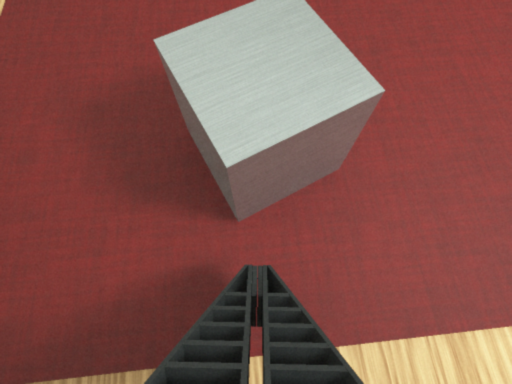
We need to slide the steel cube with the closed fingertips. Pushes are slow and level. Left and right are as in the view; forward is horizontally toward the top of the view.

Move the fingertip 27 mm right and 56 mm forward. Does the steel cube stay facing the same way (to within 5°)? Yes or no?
No
